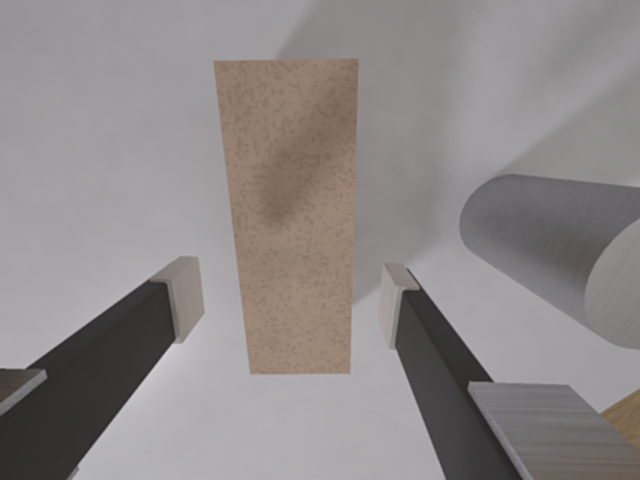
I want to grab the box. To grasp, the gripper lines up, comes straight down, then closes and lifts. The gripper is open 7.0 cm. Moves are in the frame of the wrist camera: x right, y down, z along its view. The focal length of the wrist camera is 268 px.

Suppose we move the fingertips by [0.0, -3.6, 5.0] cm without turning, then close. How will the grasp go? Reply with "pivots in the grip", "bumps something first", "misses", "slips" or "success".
success

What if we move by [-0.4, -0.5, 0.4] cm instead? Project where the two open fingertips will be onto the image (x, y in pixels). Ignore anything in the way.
[198, 271] and [369, 276]

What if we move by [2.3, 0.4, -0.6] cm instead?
[257, 299] and [445, 305]

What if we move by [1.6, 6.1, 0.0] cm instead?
[243, 440] and [420, 445]

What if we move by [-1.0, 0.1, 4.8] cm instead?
[222, 272] and [344, 276]
